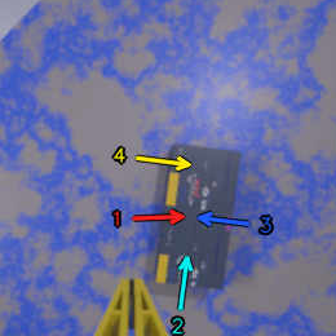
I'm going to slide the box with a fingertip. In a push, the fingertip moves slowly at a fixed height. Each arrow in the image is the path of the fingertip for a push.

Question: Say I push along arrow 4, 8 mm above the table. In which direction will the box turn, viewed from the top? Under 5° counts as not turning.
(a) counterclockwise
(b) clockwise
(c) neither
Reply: b

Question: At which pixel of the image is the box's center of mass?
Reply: (194, 216)
